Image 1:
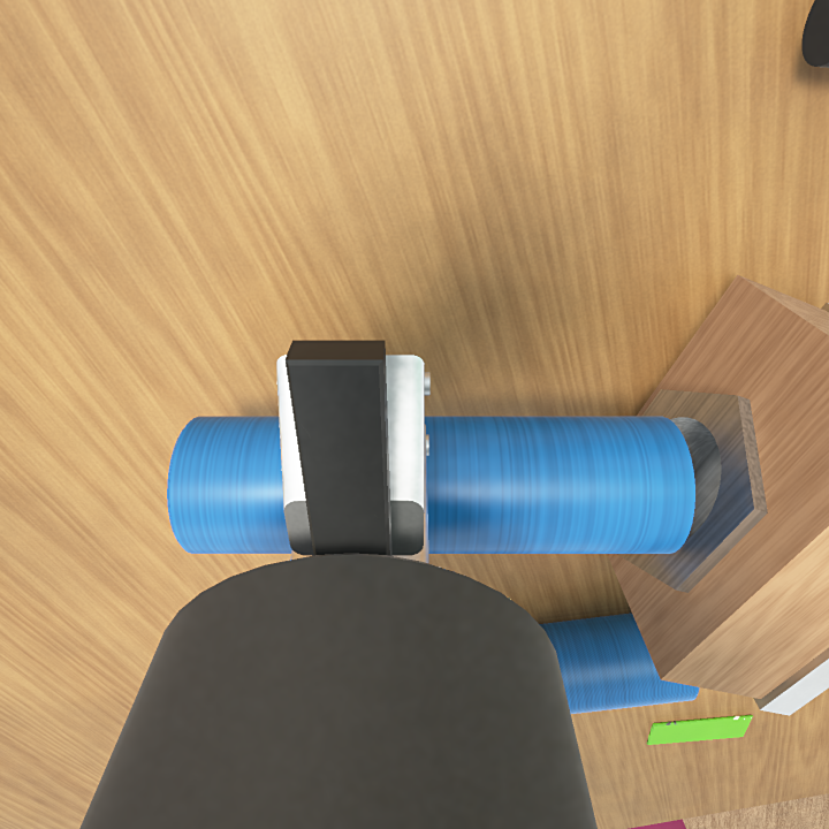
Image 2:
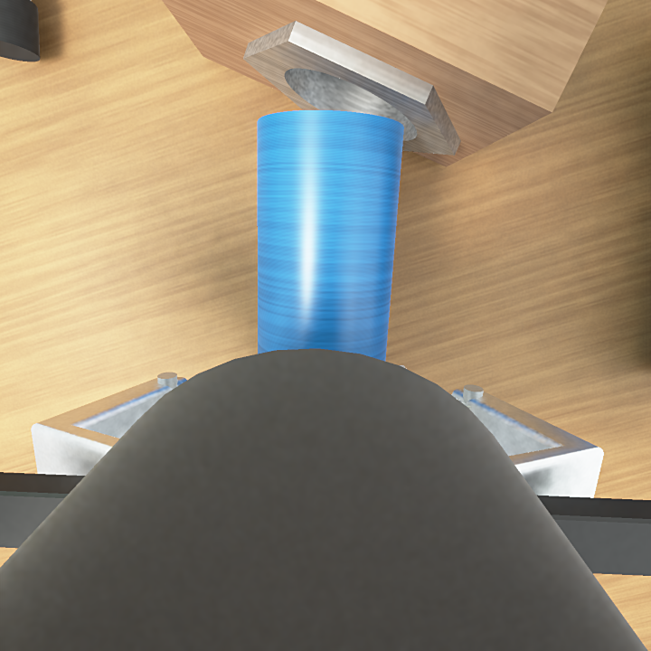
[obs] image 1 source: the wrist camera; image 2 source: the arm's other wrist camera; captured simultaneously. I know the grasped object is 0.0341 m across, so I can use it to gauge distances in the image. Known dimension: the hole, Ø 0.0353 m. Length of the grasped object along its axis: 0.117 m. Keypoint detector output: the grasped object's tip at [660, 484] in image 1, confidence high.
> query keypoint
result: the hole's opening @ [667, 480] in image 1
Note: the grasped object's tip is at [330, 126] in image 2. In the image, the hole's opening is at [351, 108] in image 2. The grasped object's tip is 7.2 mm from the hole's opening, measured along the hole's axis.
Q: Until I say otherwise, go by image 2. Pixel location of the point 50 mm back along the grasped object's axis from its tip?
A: [322, 331]

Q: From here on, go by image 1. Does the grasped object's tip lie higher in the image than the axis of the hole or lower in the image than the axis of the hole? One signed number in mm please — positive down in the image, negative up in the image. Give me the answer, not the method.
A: 1

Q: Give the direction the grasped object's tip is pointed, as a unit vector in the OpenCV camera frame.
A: [1.00, 0.00, 0.00]

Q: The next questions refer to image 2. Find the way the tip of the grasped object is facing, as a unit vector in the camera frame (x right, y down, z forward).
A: [0.04, -0.97, -0.26]

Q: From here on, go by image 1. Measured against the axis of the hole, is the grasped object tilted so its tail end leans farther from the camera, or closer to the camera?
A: farther

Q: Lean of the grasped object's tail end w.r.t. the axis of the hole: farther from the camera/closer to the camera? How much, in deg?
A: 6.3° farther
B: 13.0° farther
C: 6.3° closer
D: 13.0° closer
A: B

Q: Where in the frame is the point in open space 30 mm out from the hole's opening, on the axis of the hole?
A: [569, 452]

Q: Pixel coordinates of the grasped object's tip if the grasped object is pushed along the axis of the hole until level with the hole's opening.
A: [684, 490]

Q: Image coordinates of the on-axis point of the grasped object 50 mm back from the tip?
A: [461, 484]

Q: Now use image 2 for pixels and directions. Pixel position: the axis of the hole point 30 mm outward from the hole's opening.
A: [305, 223]

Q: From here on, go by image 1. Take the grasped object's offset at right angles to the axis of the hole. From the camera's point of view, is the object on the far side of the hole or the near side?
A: The near side

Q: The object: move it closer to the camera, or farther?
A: Farther

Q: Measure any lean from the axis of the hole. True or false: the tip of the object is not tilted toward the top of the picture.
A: False

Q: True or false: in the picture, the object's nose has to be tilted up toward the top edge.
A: False

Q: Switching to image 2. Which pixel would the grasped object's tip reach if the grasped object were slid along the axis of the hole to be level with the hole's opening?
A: [342, 95]

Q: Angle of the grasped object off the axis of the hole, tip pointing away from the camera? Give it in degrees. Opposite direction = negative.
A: -0.9
